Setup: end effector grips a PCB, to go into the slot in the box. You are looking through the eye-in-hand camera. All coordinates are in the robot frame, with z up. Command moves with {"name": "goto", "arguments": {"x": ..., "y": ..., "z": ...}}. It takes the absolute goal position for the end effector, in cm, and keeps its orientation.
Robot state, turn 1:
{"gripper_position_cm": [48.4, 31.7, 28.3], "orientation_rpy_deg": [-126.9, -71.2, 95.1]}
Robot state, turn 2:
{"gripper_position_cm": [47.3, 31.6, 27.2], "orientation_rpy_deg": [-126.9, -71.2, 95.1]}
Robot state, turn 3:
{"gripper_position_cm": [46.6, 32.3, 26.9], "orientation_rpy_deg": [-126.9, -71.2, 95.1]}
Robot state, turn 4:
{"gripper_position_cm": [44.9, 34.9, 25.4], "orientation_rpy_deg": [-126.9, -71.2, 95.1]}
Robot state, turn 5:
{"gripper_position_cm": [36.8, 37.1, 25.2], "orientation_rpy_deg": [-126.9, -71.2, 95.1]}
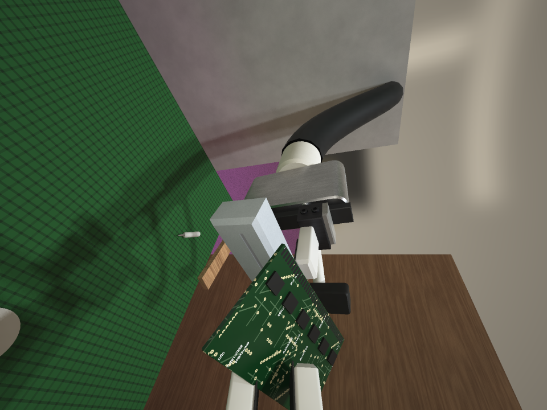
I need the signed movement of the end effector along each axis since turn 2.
[-10.5, 5.5, -2.0]
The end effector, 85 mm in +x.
{"name": "goto", "arguments": {"x": 45.3, "y": 37.1, "z": 25.2}}
